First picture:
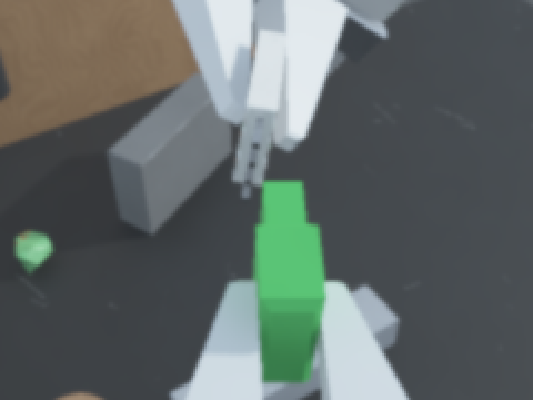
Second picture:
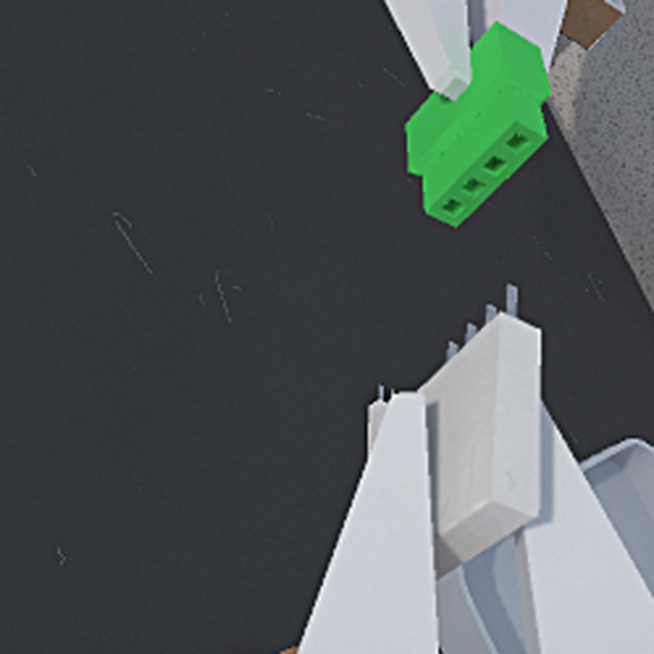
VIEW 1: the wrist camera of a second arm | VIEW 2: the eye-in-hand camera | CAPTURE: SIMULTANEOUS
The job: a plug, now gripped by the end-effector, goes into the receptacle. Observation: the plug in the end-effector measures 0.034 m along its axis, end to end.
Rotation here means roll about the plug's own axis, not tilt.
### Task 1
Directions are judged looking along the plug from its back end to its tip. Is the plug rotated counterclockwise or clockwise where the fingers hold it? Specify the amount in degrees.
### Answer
clockwise, 29°
